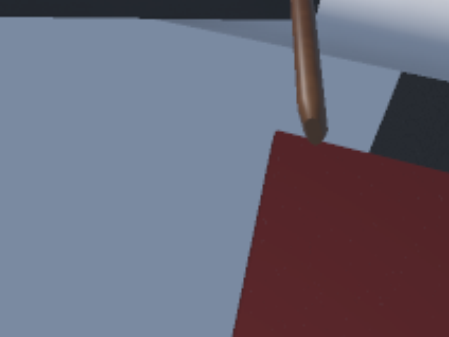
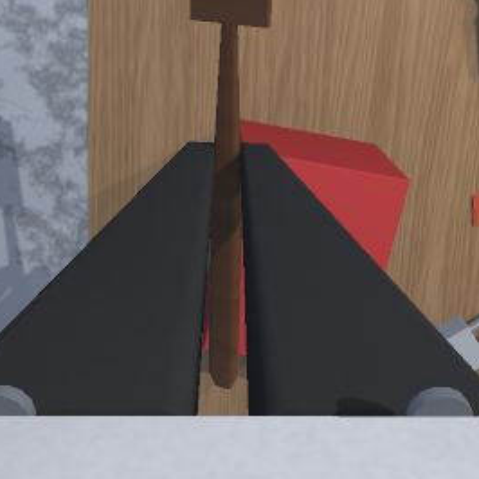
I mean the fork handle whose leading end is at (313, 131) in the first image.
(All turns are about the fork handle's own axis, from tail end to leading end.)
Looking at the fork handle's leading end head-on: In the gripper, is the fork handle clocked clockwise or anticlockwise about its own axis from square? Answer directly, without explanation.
anticlockwise

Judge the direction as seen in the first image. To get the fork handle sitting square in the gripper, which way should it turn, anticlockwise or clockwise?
clockwise

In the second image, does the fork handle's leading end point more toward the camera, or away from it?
away

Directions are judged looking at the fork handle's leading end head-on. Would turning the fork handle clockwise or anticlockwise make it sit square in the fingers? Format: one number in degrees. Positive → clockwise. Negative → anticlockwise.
26.3

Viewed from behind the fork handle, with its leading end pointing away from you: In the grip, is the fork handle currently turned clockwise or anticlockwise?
clockwise
